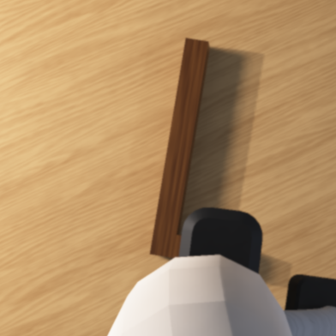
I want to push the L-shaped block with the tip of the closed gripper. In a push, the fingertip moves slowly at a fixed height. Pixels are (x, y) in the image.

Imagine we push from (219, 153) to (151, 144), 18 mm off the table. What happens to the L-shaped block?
It slides, and turns counterclockwise by about 20° (seen from above).
